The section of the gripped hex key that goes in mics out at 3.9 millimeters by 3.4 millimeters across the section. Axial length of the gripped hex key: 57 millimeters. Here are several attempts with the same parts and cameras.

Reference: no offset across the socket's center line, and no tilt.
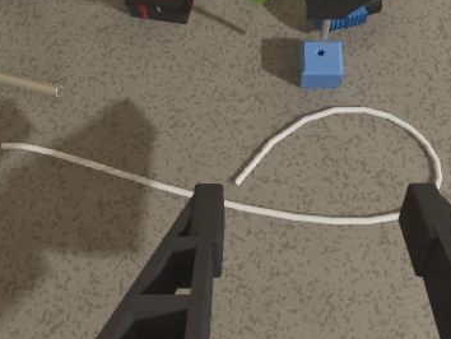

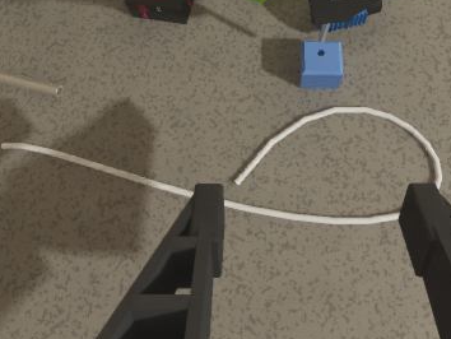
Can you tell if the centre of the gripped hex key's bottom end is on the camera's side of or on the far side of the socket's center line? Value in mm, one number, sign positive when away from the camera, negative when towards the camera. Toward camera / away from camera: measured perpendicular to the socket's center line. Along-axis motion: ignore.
1
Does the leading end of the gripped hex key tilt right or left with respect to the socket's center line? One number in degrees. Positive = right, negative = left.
-3.9
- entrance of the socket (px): (320, 52)

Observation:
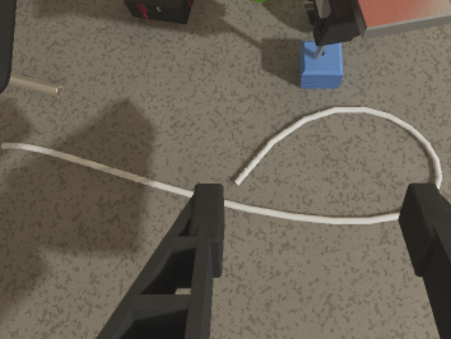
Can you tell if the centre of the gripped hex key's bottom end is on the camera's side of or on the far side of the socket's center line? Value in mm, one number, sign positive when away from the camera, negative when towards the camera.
-3
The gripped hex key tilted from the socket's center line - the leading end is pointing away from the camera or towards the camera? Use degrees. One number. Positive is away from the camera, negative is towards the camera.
-2.5
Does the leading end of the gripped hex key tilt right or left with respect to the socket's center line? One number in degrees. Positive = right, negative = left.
-8.7
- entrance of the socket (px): (320, 52)

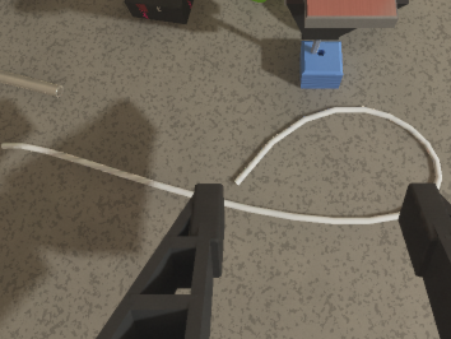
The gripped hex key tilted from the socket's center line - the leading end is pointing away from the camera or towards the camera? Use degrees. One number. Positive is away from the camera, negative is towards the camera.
1.1
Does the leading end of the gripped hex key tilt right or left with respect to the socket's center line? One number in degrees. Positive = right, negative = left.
-3.8
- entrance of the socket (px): (320, 52)

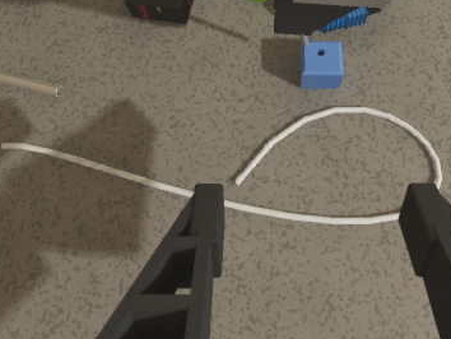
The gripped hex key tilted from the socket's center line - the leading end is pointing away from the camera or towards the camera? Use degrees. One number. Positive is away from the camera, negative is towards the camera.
4.5
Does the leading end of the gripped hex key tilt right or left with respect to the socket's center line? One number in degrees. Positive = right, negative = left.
9.4
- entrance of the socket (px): (320, 52)

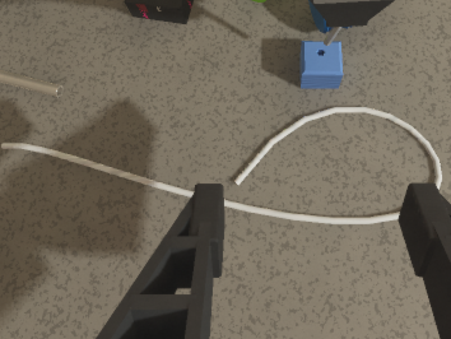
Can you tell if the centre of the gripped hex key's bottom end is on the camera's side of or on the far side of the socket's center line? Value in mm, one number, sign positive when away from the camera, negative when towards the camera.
-3
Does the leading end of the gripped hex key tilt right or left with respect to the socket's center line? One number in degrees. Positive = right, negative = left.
-11.3
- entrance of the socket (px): (320, 52)

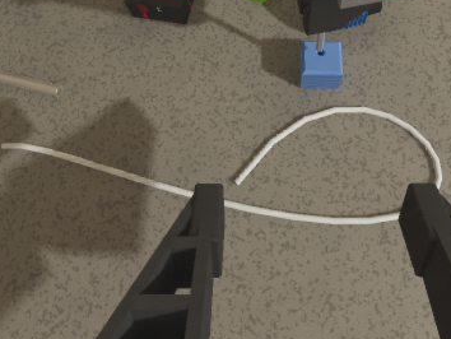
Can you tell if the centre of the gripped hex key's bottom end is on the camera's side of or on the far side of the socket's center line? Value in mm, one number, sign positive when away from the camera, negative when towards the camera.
-2
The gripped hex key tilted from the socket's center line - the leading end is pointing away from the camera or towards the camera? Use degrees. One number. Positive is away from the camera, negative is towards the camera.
-1.4
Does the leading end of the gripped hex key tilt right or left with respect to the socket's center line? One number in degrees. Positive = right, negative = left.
1.4
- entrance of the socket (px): (320, 52)
